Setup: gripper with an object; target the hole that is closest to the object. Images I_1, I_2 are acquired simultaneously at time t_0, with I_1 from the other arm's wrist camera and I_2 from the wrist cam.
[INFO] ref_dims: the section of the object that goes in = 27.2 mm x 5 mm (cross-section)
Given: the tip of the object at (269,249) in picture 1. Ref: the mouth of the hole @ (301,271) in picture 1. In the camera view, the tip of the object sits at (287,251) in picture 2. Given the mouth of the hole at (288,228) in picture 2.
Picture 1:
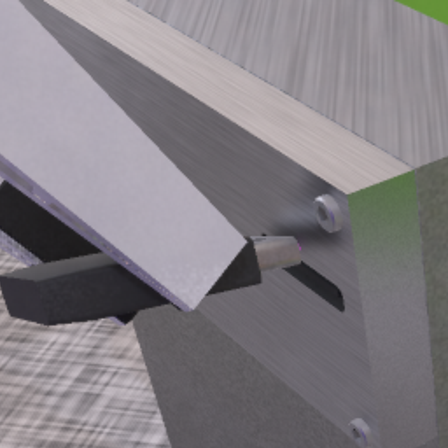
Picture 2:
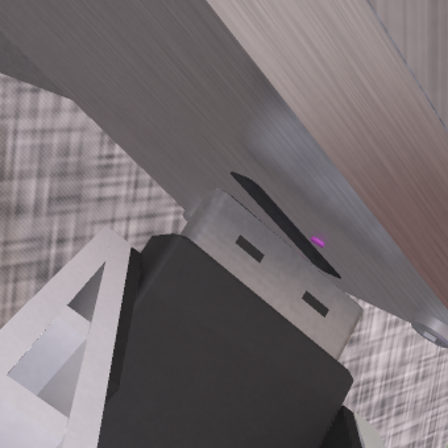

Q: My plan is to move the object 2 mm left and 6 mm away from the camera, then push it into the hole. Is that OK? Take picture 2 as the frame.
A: No. Swing the object's rear end 3° left and 9° away from the camera, pivoting on its tip. Twist it 24° clockwise, as seen from its rear end. Then make that move, and slide it straight in.
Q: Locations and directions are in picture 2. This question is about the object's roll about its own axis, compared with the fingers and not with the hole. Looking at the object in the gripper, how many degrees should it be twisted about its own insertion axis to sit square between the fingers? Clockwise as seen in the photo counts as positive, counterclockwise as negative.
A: -7°
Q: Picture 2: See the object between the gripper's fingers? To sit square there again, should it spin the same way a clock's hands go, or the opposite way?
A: It should spin the opposite way to a clock's hands, by 7°.
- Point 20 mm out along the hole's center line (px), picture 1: (205,311)
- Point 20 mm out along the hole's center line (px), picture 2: (208,350)
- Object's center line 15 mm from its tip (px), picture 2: (230,349)
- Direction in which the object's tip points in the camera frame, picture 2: [0.51, -0.75, 0.41]
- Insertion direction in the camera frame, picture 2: [0.56, -0.78, 0.27]
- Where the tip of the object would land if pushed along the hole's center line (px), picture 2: (303,227)
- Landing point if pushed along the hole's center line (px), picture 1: (288,242)
